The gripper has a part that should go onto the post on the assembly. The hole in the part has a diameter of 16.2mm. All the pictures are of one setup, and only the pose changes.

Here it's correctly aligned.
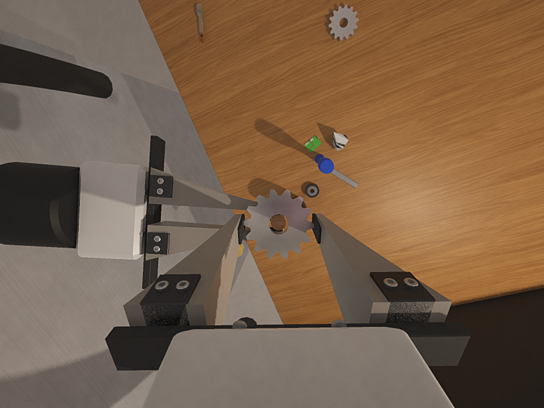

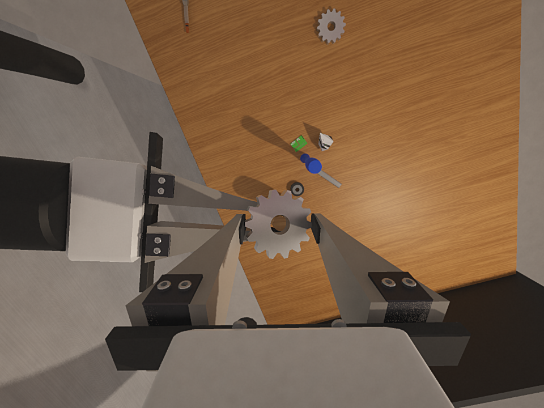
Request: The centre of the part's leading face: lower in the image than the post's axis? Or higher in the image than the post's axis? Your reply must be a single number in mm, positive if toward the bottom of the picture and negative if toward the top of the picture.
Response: -1.0
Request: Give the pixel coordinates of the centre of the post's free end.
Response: (280, 223)
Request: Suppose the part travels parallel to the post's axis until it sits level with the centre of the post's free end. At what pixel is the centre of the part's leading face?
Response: (276, 222)

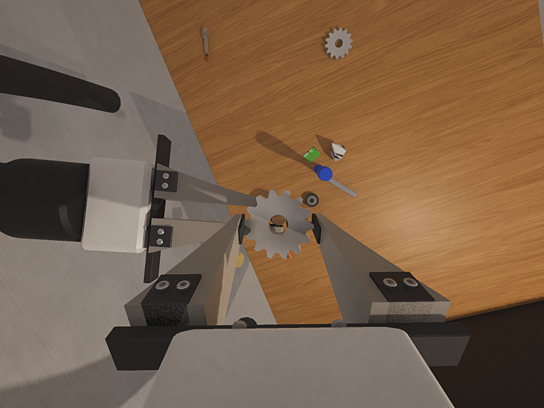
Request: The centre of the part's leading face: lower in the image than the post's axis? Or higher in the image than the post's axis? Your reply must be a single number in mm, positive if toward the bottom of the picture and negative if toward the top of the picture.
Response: 4.5
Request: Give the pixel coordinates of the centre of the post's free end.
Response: (278, 217)
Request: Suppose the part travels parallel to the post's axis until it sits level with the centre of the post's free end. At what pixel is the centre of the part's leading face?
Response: (279, 222)

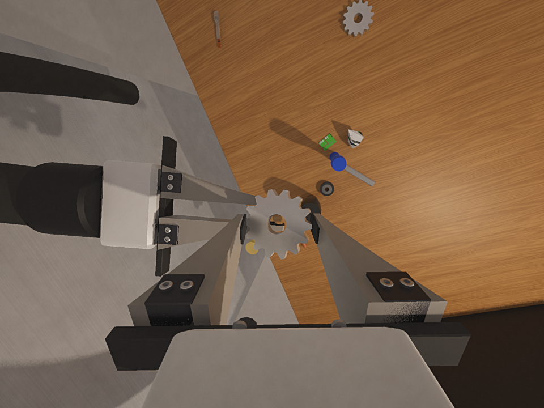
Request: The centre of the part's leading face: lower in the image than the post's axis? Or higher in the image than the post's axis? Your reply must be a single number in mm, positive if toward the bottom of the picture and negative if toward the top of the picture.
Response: 4.4
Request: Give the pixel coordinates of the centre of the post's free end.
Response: (279, 216)
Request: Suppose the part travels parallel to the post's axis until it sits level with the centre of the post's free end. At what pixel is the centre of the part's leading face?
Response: (279, 221)

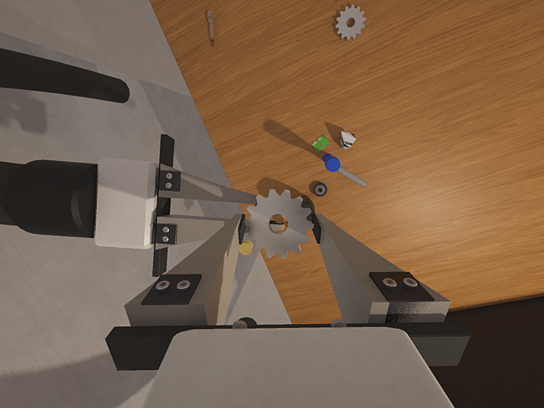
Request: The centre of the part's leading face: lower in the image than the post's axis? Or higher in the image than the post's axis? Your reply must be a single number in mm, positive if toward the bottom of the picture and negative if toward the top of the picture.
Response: 5.4
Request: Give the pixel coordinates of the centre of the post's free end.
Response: (279, 215)
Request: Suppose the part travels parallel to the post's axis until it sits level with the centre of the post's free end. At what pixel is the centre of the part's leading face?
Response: (279, 221)
